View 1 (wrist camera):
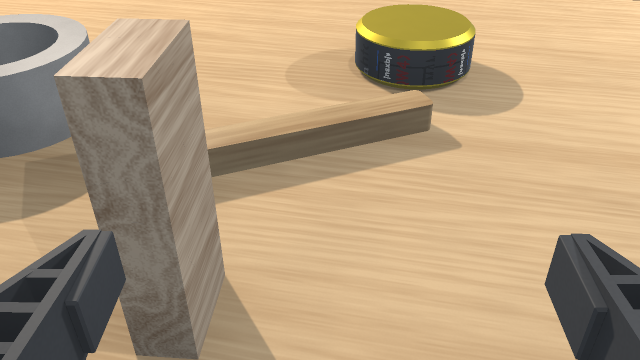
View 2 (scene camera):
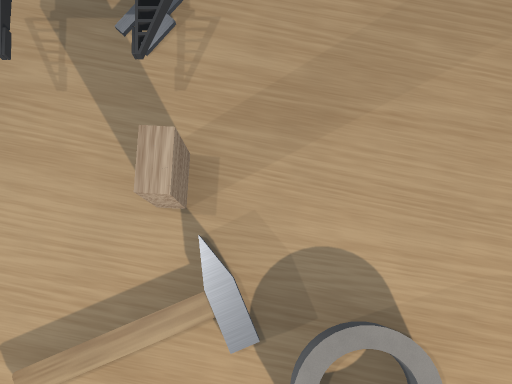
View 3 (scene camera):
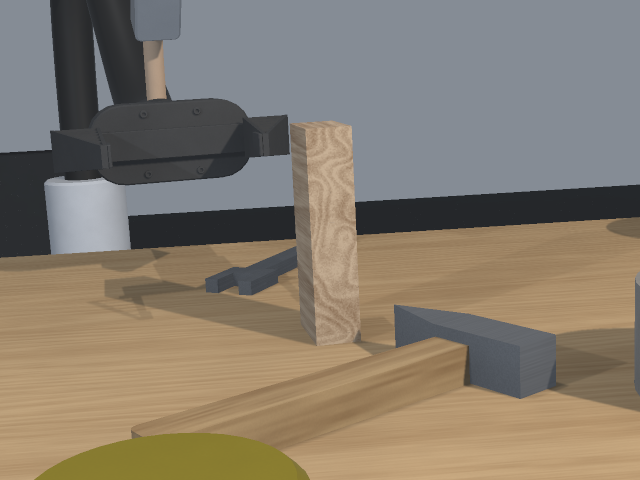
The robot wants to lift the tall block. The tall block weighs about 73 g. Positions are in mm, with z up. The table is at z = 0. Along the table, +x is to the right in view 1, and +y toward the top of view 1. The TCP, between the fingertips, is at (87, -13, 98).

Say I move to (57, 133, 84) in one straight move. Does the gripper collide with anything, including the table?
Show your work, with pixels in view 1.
Path of the gripper's tip: (333, 257) to (255, 48)
Height above the table: 98 mm to 84 mm
After 54 mm, a finger hits the tall block at (141, 162).
Answer: Yes
